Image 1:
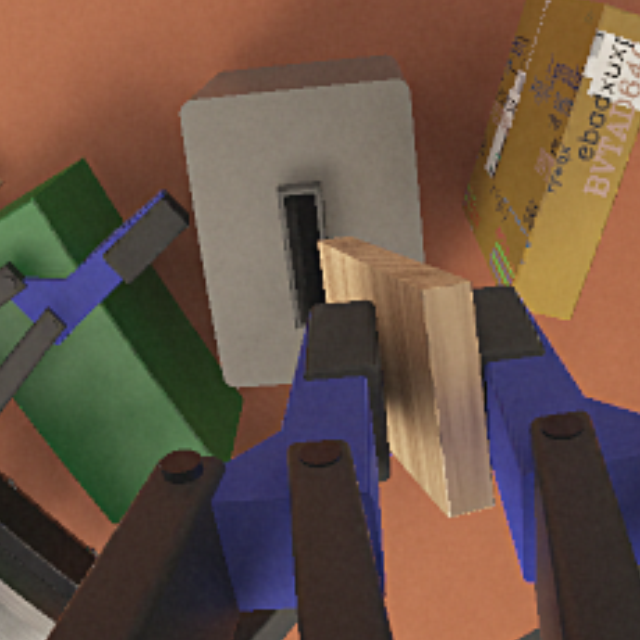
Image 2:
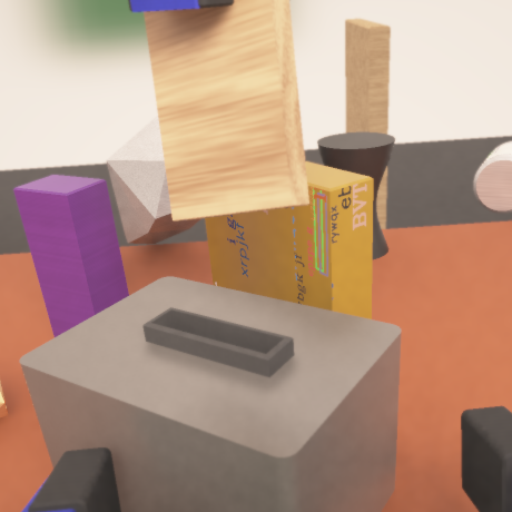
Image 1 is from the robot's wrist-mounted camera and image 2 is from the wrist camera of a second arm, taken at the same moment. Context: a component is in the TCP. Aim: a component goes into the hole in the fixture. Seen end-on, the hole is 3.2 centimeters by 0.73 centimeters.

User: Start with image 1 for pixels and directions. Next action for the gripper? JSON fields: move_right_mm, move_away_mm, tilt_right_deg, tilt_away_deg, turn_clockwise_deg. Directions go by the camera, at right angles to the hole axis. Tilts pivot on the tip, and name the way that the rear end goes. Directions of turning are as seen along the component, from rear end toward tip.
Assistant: {"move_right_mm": -8.8, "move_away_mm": -1.7, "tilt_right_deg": -12, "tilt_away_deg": 15, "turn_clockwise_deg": 0}
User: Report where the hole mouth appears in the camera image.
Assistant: [307, 260]
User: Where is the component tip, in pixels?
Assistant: [344, 313]
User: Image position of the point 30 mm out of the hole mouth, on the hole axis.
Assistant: [300, 313]
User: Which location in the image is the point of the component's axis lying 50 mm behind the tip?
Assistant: [418, 371]
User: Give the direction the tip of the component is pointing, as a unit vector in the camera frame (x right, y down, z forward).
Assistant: [-0.28, 0.00, 0.96]
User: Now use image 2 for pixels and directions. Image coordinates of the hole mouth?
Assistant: [215, 330]
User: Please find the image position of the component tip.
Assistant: [237, 213]
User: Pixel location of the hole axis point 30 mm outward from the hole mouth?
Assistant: [198, 198]
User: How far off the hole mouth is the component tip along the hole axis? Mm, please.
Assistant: 24.8 mm
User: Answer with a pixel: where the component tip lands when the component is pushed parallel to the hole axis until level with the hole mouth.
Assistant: [248, 317]
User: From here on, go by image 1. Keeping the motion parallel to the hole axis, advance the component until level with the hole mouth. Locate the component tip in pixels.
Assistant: [344, 269]
